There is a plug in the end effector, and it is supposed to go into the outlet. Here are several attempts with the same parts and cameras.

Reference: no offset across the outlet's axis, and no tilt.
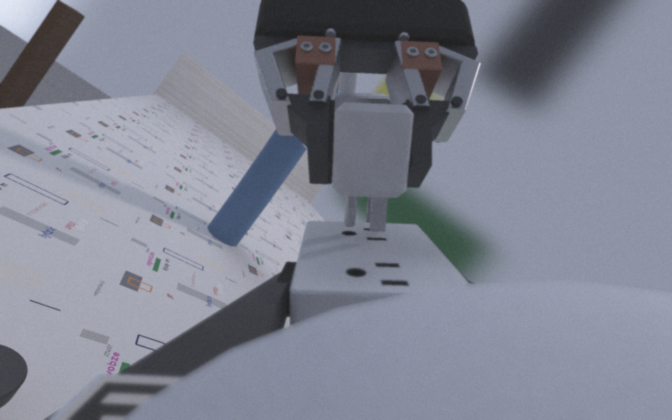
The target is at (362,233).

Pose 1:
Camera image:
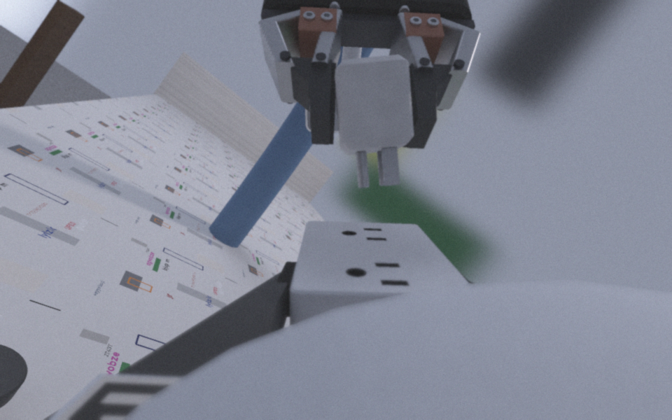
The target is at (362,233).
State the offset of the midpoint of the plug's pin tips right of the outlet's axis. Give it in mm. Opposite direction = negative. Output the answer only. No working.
4.9

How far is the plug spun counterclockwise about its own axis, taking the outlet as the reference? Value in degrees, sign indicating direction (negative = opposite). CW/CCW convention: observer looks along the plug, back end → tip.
0

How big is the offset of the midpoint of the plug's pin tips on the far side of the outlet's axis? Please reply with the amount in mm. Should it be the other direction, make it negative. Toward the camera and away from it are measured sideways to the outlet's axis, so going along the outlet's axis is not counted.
5.3

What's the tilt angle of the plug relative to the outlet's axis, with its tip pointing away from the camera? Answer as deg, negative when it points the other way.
-9
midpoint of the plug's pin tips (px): (377,186)
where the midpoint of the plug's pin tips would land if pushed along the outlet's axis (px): (374,230)
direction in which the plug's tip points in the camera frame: [0.09, 0.99, 0.08]
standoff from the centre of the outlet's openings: 20.1 mm

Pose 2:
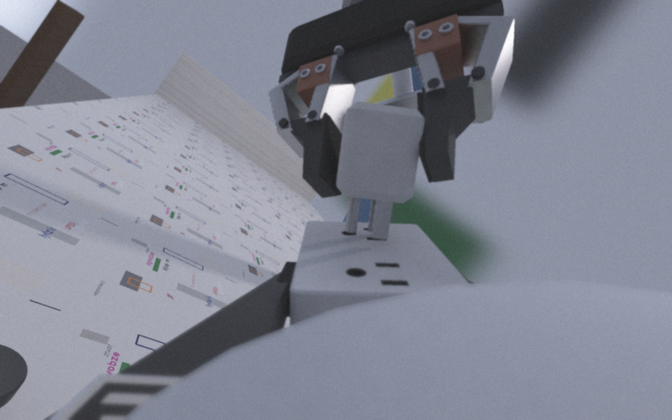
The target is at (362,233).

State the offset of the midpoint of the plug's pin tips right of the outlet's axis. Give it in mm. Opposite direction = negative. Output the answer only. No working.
0.8

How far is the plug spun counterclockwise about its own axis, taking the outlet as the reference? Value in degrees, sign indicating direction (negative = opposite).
-1

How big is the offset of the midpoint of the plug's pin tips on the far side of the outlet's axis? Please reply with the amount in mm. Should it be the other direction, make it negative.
-6.2

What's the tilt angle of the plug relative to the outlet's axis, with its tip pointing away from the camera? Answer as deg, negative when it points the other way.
-7
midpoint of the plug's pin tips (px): (364,233)
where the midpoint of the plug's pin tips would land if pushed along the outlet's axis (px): (364,238)
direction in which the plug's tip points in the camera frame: [-0.13, 0.98, 0.13]
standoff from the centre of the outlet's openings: 2.0 mm

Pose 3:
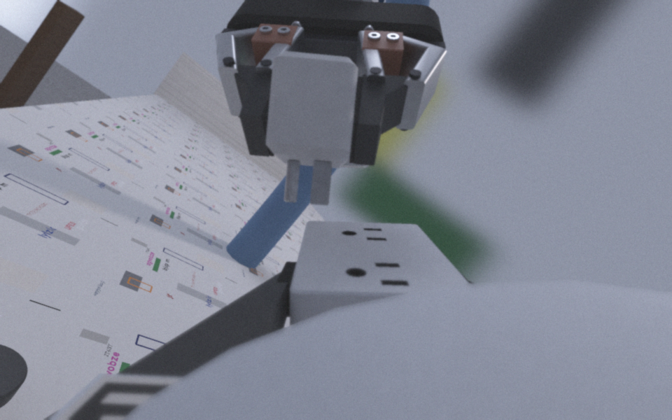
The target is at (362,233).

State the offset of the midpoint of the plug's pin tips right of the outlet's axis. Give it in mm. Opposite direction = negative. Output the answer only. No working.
-23.1

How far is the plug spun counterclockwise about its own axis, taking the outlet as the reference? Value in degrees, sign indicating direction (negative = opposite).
-2

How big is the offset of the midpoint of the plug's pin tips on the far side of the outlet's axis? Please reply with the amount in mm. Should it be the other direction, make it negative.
-16.6

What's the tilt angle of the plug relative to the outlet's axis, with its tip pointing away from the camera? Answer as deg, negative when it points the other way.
-14
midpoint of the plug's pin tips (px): (305,203)
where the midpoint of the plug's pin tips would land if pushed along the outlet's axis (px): (305,244)
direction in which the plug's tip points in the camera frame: [-0.09, 1.00, 0.01]
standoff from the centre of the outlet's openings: 16.2 mm

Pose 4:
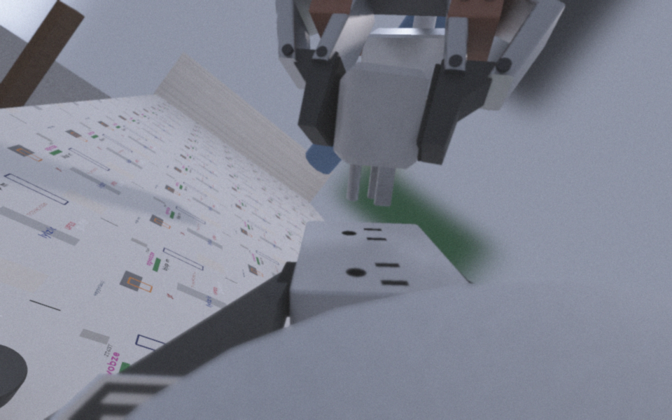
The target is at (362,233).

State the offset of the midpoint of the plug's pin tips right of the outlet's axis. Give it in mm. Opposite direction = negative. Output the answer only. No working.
0.5

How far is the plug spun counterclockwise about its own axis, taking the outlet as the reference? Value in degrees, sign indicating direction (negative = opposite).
5

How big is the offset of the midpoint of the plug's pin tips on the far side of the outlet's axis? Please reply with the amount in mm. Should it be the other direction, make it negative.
-4.2

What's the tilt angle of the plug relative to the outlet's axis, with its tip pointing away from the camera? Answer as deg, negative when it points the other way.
-1
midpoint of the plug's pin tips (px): (366,201)
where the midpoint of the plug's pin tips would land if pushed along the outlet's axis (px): (363,236)
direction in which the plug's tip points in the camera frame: [-0.10, 0.97, 0.24]
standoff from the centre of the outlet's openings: 15.4 mm

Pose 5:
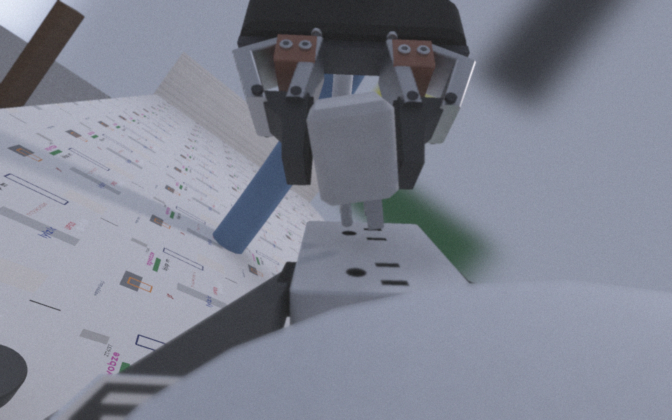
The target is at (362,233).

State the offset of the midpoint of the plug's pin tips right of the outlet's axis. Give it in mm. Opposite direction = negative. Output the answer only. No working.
-0.8

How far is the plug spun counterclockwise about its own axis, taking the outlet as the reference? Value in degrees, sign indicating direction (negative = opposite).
0

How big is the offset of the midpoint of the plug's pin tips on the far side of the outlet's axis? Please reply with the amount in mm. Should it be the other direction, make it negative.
-4.2

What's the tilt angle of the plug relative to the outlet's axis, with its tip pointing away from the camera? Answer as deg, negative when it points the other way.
13
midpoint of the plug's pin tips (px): (361,222)
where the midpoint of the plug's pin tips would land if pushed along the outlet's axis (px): (360,236)
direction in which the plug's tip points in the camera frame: [0.14, 0.89, 0.44]
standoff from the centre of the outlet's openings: 6.0 mm

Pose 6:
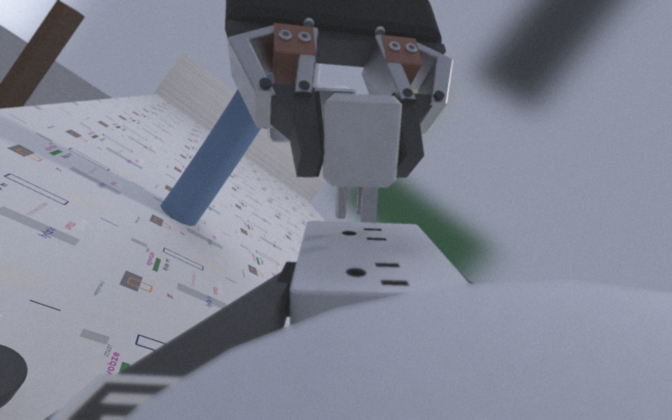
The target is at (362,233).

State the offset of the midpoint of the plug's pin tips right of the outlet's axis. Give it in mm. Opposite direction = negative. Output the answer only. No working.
-4.2

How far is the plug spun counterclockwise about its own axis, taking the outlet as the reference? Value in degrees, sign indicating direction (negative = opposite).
3

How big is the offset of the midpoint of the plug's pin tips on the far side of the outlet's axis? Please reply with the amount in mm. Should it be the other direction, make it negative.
1.6

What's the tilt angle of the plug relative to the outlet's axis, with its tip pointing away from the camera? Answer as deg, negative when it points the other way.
-2
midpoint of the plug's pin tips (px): (354,217)
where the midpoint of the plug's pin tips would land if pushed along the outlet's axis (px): (353,231)
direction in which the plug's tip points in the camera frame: [-0.04, 0.97, 0.22]
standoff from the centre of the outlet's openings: 6.3 mm

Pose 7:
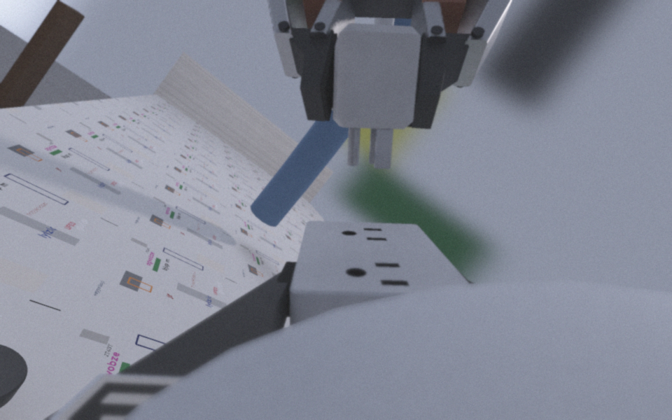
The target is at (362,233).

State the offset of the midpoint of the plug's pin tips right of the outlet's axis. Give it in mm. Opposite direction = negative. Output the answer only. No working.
-0.1

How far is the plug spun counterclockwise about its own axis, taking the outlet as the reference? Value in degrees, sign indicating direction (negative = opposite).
3

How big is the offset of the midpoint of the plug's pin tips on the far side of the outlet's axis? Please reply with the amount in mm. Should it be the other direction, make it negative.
1.7

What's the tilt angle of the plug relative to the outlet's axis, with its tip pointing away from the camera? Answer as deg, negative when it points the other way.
1
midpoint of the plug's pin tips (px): (366,166)
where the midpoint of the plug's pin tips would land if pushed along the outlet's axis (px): (362,232)
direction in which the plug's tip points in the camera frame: [-0.03, 0.96, 0.27]
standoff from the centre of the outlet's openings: 29.0 mm
